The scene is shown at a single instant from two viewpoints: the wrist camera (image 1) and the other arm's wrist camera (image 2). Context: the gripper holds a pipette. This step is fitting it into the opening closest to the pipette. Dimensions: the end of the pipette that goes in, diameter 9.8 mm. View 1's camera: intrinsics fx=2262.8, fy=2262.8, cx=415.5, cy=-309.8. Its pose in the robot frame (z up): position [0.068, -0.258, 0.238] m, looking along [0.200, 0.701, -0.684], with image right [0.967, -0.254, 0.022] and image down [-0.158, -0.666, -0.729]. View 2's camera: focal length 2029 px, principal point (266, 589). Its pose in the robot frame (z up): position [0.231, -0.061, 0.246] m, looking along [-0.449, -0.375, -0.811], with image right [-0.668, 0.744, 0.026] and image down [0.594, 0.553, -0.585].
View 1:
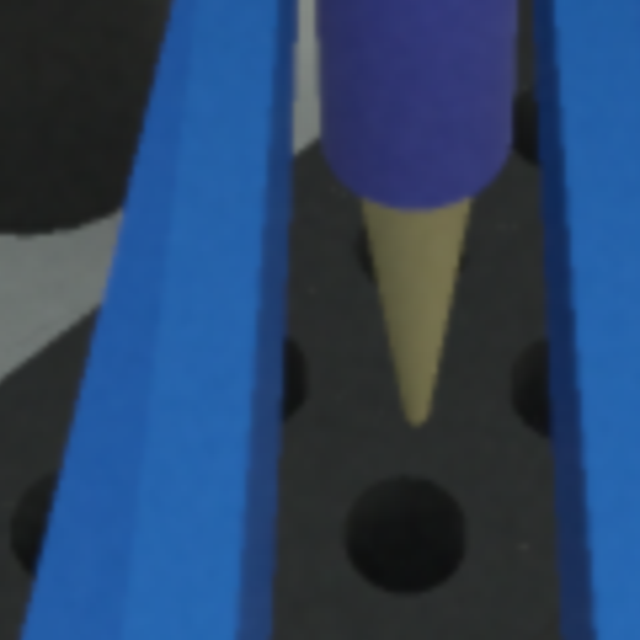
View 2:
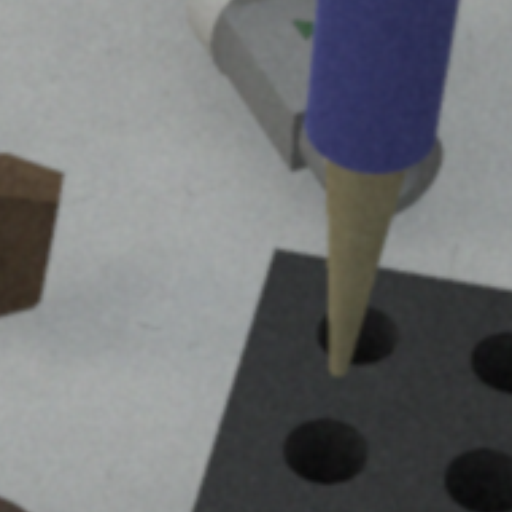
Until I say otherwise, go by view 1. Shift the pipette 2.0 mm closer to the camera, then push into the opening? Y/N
Yes. It's already straight, so go ahead.

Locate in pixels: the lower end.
(416, 413)

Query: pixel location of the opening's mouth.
(405, 534)

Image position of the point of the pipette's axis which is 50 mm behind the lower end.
(416, 39)

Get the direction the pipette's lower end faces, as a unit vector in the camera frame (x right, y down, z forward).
[0.00, 0.75, 0.66]

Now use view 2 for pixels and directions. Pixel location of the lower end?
(338, 370)

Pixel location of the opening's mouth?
(325, 451)

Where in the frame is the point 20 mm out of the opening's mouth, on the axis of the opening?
(334, 347)

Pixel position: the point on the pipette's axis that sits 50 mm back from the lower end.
(381, 50)

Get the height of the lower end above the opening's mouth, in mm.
17.9 mm

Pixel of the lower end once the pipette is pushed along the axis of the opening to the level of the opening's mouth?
(331, 462)

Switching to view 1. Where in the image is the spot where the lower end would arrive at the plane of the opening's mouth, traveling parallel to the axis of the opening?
(411, 513)

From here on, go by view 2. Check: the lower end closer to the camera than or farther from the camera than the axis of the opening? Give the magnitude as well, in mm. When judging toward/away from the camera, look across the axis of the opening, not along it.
Closer, 1.9 mm

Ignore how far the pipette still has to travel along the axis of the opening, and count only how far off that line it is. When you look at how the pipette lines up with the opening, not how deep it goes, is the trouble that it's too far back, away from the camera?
No

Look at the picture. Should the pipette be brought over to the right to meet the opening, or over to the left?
left

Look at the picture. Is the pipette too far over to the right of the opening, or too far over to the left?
right
